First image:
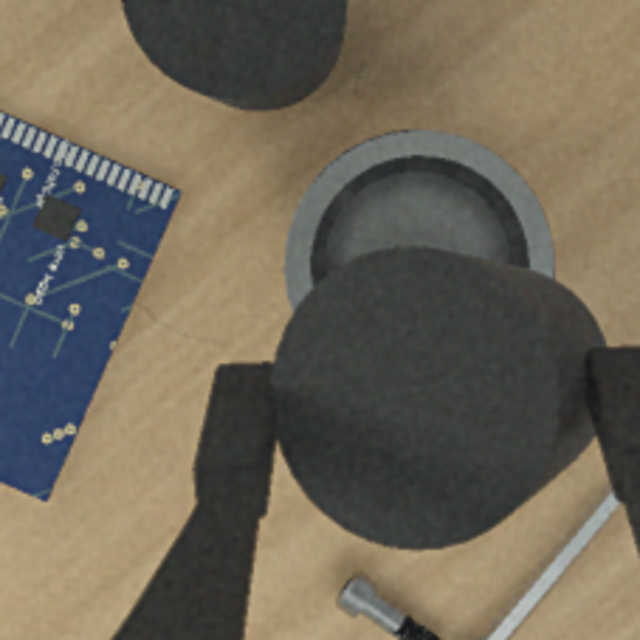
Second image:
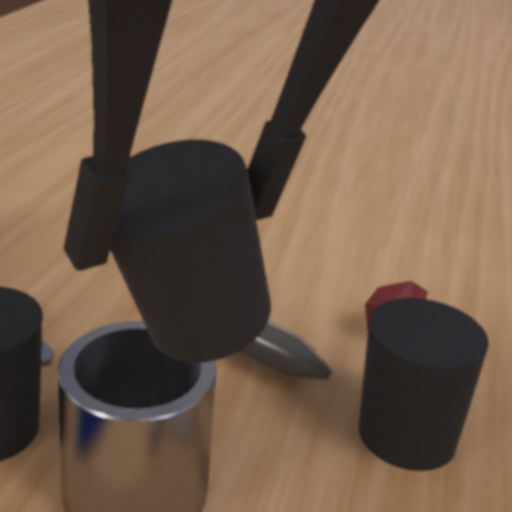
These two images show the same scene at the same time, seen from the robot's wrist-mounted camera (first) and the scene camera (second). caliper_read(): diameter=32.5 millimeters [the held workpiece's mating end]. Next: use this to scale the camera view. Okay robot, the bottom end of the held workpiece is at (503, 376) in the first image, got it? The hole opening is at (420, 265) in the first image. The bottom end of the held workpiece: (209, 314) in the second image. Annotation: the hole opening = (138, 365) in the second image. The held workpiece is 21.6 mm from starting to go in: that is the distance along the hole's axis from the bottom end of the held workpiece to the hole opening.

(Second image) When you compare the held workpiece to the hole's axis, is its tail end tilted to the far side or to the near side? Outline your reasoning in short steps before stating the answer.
If it were straight, the held workpiece would be seen about 56° from end-on
It's seen about 47° from end-on
Its tail end leans 56 - 47 = 9° to the near side, so its leading end points to the far side
So: near side
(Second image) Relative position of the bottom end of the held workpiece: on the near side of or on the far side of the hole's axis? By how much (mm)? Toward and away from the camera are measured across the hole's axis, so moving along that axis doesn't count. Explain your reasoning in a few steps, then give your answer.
Leading end at (209, 314), hole at (138, 365)
Gap along the axis ≈ 21.6 mm
Pushed straight in, it lands at (205, 385)
Its miss has a component of 17.8 px to the near side
Scale that way ≈ 2.5 px/mm
Offset = 17.8 / 2.5 = 7.1 mm
So: 7.1 mm to the near side
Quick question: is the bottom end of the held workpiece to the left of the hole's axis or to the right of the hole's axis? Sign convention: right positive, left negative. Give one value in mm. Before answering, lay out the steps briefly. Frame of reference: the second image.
Leading end at (209, 314), hole at (138, 365)
Gap along the axis ≈ 21.6 mm
Pushed straight in, it lands at (205, 385)
Its miss has a component of 67.9 px right
Scale that way ≈ 3.9 px/mm
Offset = 67.9 / 3.9 = 17.4 mm
So: 17.4
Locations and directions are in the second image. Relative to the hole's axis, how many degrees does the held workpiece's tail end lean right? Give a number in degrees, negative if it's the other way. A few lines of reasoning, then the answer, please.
Leading end at (209, 314)
30 mm back along its center line: (179, 218)
If it were straight, that would be at (217, 203)
The difference has a component of 37.8 px left
At about 4.46 px/mm, that's 37.8 / 4.46 = 8.5 mm
Its tail end leans asin(8.5 / 30) = 16° that way, so its leading end points right
So: -16
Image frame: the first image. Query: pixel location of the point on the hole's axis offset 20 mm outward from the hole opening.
(421, 265)
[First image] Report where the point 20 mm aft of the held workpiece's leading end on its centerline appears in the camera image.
(460, 386)
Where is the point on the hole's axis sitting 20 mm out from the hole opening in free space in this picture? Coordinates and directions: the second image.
(139, 300)
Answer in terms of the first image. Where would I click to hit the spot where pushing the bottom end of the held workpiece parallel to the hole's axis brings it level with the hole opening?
(493, 365)
